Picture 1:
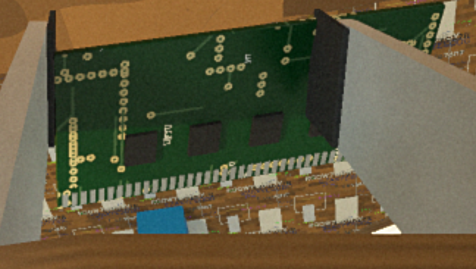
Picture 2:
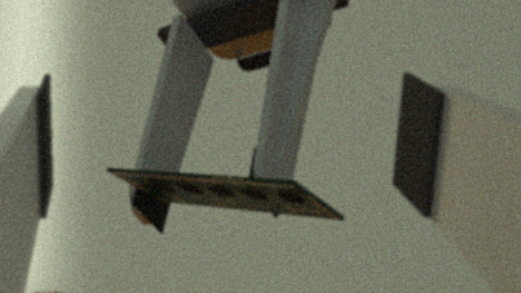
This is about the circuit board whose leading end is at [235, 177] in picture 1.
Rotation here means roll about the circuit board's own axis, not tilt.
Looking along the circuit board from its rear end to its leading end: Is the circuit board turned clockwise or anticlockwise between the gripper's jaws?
Anticlockwise
